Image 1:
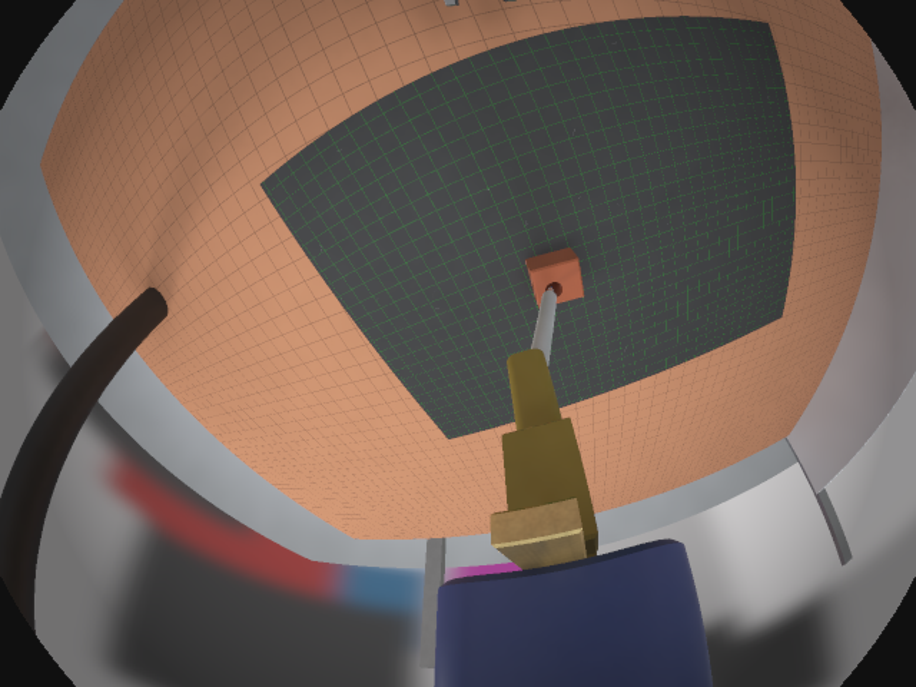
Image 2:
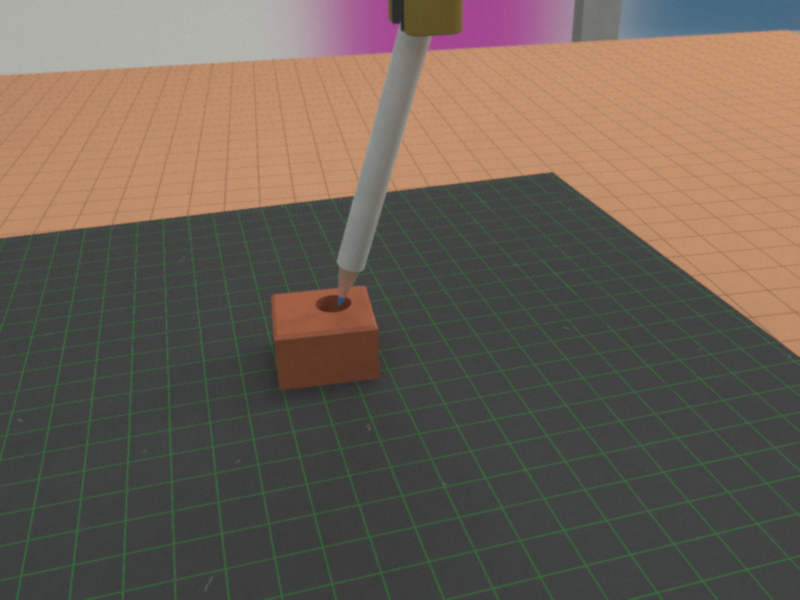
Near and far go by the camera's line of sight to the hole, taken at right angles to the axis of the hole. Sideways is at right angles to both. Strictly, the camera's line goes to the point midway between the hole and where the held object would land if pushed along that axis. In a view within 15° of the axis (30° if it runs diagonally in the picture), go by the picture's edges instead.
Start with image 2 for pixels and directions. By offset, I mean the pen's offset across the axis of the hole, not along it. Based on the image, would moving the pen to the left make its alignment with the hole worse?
No

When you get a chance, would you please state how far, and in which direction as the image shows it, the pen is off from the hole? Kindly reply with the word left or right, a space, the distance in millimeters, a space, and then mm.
right 2 mm

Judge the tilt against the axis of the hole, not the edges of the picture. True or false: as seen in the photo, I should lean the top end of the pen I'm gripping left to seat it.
True

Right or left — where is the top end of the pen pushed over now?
It is pushed over to the right.

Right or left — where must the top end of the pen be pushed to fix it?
It must be pushed to the left.

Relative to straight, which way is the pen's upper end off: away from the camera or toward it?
Its upper end is off toward the camera.

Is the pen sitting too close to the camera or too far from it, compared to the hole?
Too close

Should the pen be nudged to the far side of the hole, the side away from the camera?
Yes
